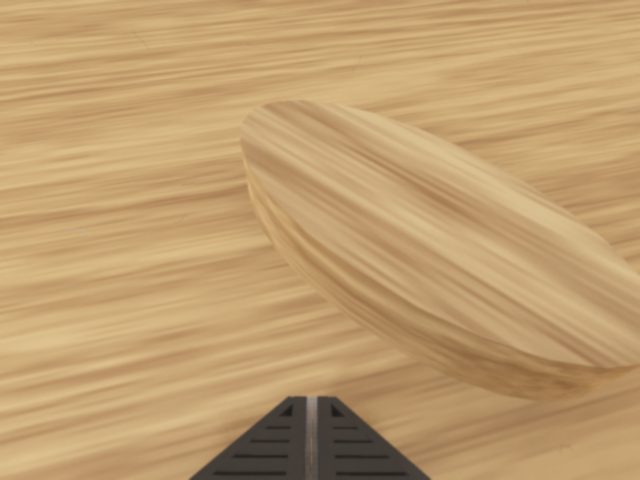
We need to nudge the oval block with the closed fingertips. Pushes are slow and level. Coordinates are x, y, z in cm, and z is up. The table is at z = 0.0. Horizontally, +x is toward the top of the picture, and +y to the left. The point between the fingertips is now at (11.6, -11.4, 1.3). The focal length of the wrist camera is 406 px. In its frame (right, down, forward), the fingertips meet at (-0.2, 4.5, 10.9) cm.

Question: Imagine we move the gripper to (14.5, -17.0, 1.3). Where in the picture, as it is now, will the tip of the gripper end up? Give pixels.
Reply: (491, 309)

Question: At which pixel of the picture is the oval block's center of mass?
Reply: (407, 231)

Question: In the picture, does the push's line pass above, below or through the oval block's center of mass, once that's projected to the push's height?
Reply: Below it

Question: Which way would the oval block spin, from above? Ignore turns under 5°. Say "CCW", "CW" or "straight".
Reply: CCW

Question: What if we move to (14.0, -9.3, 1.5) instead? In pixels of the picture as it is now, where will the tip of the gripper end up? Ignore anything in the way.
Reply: (240, 320)

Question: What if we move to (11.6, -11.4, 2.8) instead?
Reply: (312, 389)
